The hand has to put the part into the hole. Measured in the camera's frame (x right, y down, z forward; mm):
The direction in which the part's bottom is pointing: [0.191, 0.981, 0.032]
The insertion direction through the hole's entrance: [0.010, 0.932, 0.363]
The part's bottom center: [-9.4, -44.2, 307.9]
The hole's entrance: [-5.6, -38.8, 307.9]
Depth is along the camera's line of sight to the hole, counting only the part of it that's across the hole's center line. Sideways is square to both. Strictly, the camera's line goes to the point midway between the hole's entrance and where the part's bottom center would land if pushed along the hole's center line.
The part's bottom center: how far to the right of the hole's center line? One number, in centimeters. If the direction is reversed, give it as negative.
-0.4
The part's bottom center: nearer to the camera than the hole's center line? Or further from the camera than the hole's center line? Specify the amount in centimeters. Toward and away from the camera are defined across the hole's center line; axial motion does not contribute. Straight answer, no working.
0.2 cm further
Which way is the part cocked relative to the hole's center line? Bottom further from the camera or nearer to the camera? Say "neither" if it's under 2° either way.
nearer
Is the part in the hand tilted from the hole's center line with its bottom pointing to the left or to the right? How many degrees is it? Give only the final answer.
10° right
